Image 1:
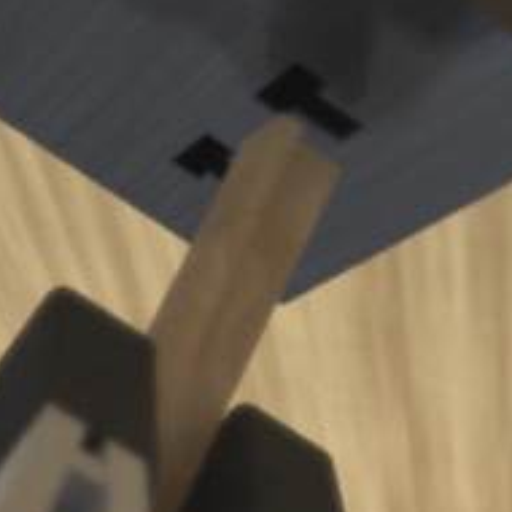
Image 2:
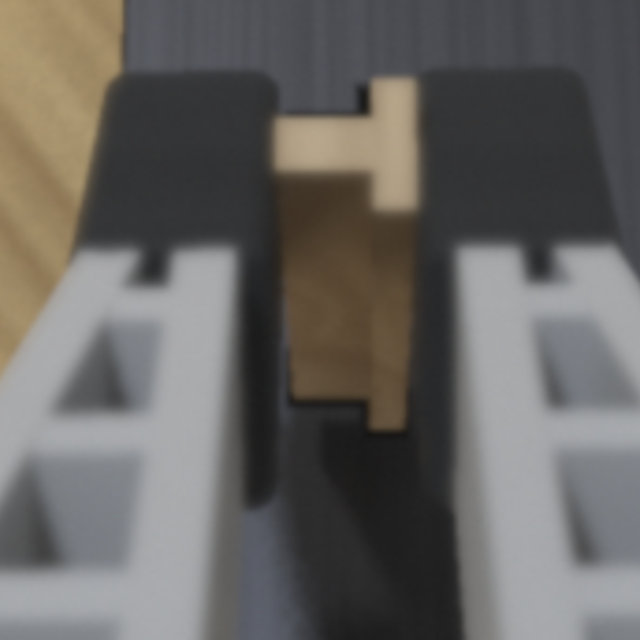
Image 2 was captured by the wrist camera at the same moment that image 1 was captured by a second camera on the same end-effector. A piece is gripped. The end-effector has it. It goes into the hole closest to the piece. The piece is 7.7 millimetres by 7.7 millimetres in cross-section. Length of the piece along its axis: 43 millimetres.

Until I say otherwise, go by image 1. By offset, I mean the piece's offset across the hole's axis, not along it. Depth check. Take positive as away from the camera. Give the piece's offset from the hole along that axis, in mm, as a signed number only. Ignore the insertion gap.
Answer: -1.6
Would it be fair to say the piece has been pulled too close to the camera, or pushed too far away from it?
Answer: pulled
